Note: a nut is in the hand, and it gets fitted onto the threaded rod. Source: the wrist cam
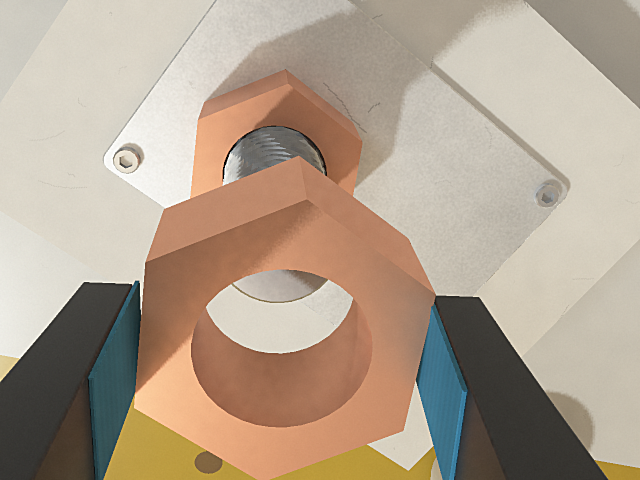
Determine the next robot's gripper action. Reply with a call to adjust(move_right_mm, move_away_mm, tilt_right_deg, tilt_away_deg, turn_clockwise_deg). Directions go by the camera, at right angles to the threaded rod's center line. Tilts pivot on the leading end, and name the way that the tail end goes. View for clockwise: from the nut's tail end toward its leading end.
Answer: adjust(0.2, 0.2, 0, 0, 0)
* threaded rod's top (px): [278, 248]
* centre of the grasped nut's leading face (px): [279, 286]
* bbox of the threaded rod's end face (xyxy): [218, 191, 337, 301]
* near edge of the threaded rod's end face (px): [275, 191]
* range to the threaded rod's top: 13.6 cm
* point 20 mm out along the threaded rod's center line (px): [280, 297]
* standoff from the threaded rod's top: 16.6 mm
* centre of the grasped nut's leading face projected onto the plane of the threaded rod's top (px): [277, 247]
